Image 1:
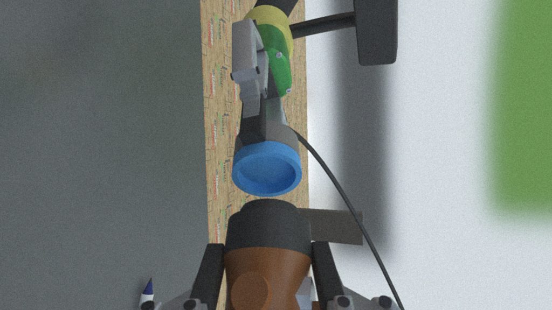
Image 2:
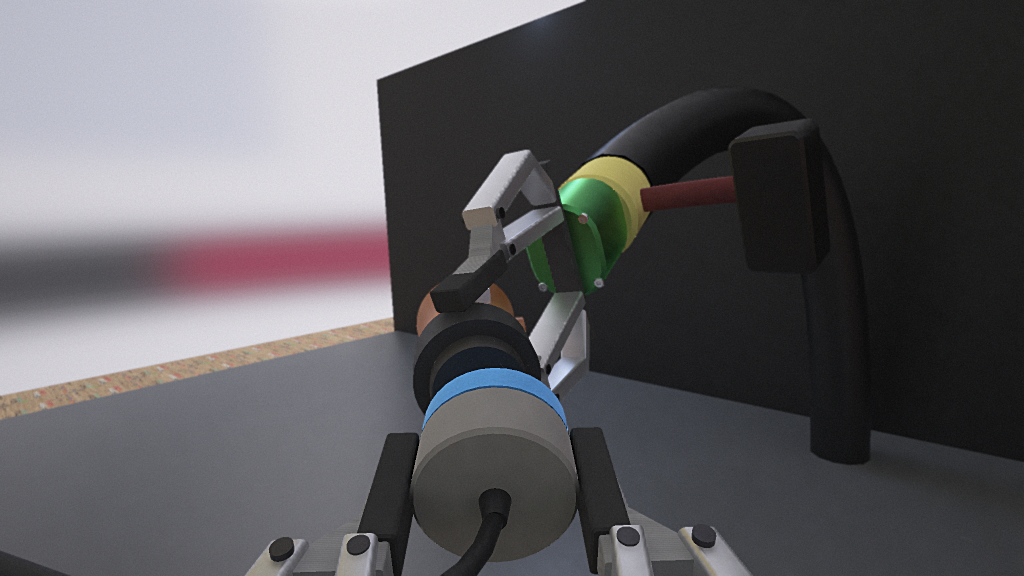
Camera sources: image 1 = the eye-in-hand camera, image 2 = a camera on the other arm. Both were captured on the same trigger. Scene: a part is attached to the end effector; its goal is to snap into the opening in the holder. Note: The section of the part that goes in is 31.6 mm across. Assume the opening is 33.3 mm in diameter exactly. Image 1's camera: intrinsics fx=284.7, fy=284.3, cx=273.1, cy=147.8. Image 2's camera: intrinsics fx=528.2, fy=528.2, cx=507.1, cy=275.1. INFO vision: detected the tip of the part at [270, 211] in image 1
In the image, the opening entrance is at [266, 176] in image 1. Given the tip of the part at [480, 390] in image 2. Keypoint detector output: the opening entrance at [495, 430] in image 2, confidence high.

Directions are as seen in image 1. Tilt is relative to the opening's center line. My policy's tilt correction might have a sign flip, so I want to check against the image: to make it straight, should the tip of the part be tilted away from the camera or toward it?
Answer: The tip should be tilted away from the camera.

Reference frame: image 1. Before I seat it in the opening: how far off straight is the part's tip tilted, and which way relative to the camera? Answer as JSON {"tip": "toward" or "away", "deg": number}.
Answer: {"tip": "toward", "deg": 9}

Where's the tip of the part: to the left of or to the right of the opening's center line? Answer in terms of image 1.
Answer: Right

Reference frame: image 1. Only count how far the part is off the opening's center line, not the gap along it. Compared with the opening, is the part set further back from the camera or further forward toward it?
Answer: Further back

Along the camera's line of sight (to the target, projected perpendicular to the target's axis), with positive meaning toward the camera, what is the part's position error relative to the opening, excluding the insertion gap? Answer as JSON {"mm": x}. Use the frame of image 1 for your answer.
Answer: {"mm": -4}

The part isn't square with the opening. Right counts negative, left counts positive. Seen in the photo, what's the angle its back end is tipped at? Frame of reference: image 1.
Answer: 3°

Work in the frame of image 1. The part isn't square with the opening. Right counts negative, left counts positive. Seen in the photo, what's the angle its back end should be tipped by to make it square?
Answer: -3°

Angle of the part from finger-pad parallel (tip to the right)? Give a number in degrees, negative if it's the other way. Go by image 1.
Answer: 3
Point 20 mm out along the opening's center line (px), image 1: [266, 206]
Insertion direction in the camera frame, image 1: [-0.02, -0.71, 0.70]
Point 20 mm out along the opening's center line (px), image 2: [495, 391]
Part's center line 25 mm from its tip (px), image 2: [473, 358]
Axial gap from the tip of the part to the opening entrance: 20 mm
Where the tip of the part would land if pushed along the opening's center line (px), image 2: [478, 429]
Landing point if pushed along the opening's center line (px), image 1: [269, 181]
